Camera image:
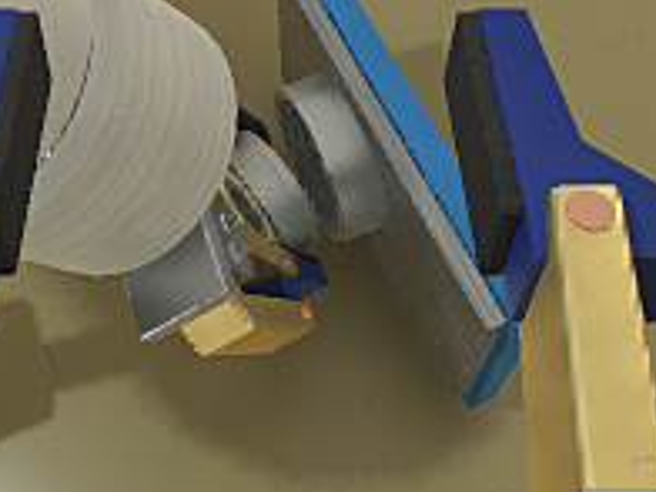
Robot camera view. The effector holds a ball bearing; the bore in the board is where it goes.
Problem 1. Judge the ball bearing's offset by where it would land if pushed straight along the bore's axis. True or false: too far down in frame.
True
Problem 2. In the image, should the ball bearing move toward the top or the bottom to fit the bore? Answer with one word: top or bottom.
top
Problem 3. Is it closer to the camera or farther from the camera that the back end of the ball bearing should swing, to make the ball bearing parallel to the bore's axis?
Farther
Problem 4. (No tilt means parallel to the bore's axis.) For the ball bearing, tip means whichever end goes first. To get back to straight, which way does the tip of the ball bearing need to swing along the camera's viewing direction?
Toward the camera
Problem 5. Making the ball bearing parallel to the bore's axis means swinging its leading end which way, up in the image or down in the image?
Down
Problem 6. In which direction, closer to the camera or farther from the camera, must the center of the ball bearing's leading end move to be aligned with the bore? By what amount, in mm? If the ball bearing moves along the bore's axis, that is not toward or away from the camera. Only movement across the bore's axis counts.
Unclear from this view: probably between 10.0 mm closer and 12.0 mm farther. A closer look or another angle would help.
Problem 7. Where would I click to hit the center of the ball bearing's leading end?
(278, 186)
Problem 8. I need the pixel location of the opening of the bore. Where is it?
(307, 166)
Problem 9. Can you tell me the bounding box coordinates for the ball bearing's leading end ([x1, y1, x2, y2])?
[238, 129, 320, 243]
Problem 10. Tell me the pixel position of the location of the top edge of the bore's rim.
(280, 102)
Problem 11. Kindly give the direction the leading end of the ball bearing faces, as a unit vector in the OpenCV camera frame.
[0.80, -0.51, 0.30]
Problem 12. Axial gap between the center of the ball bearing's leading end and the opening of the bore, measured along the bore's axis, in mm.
9.2 mm
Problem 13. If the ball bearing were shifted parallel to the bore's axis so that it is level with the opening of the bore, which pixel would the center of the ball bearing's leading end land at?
(306, 174)
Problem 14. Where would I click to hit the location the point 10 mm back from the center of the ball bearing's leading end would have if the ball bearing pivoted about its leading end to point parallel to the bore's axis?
(247, 199)
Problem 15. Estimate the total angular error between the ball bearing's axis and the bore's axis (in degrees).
13°
